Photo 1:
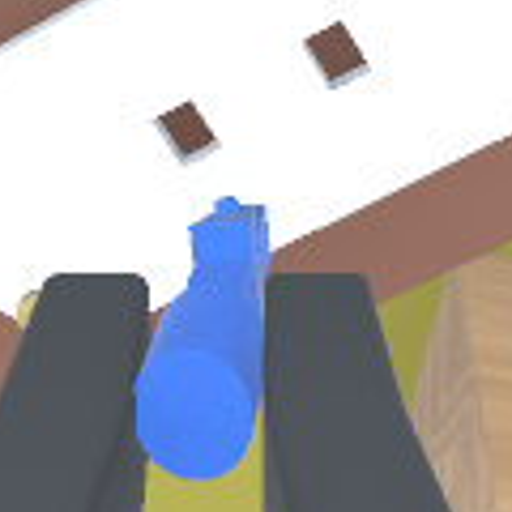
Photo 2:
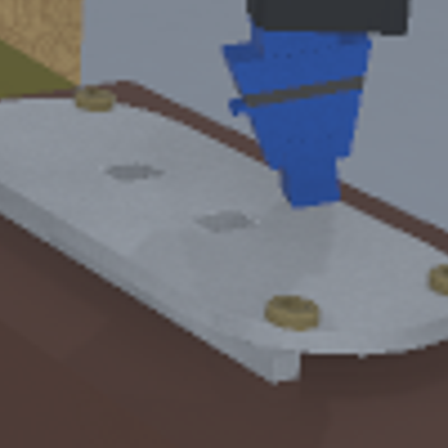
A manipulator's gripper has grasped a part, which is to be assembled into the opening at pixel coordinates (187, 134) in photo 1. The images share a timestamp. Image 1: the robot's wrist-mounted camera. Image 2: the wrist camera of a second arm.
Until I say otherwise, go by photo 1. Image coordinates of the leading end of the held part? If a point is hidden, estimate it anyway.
[250, 228]

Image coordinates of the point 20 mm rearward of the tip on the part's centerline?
[224, 310]

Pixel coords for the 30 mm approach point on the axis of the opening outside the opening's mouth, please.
[170, 313]

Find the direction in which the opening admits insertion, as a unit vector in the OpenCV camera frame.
[0.00, -0.54, 0.84]

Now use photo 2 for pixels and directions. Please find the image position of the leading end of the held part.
[311, 199]

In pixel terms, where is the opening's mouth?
[224, 221]

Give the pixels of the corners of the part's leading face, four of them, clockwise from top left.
[285, 196], [328, 189], [337, 202], [293, 209]

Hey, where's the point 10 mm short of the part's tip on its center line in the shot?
[302, 113]

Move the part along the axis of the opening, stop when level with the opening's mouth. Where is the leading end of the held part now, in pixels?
[310, 205]

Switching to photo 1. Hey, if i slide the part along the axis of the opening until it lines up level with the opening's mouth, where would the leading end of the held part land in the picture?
[250, 224]

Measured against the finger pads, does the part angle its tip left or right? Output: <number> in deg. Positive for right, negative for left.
5

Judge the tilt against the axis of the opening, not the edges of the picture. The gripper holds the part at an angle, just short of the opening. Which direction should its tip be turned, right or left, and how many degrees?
Left, 6 degrees

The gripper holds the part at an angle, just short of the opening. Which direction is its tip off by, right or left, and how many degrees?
Right, 6 degrees

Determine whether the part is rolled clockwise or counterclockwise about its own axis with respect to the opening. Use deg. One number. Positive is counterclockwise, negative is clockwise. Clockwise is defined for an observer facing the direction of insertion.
-23

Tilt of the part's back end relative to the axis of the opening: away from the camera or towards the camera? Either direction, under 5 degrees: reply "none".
towards

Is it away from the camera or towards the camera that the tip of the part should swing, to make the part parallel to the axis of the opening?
towards

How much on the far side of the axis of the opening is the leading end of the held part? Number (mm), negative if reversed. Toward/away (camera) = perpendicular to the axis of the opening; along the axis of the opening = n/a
9.3

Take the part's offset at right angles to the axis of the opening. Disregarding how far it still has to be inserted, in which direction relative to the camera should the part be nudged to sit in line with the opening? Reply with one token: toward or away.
toward
